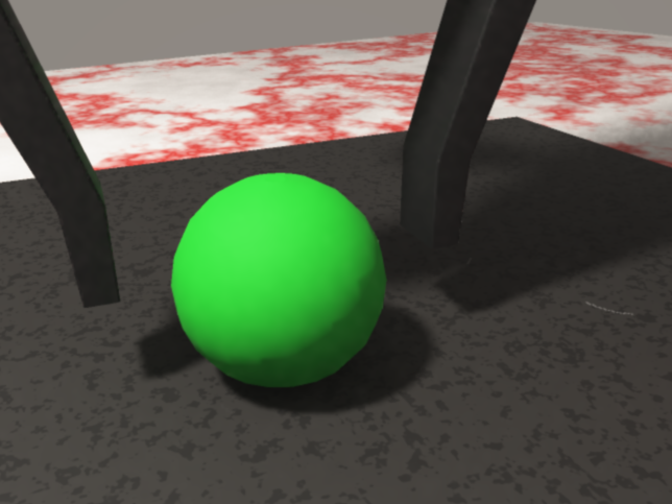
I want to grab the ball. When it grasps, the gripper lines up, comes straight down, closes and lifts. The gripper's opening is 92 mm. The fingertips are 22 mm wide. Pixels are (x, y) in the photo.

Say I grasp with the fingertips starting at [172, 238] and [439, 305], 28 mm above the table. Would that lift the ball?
Yes
